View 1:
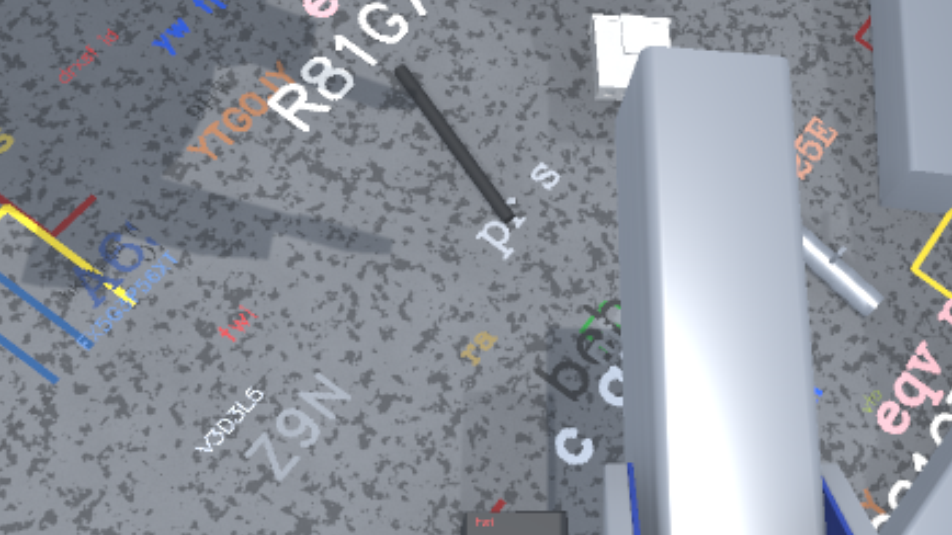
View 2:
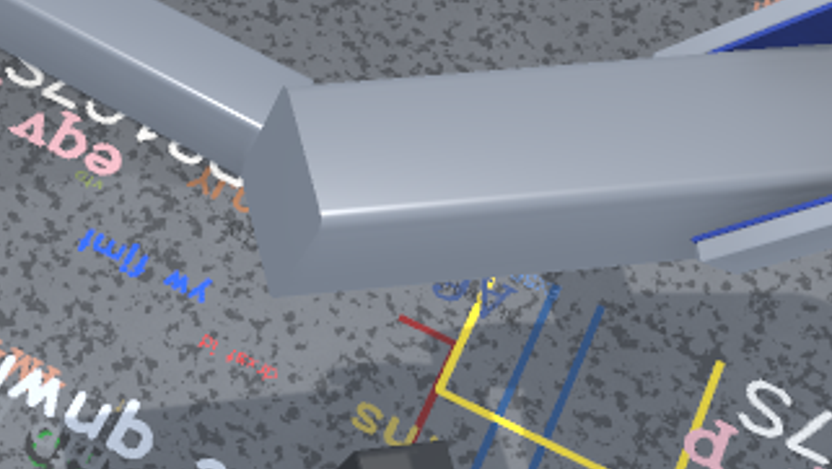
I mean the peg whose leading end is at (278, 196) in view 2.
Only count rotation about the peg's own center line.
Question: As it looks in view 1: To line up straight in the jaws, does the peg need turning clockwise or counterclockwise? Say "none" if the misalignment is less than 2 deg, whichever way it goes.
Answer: Counterclockwise

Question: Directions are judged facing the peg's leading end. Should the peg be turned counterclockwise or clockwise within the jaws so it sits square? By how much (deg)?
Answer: 10 deg clockwise

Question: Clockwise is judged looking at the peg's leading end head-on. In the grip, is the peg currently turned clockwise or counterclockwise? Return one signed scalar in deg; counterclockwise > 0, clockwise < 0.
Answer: 10
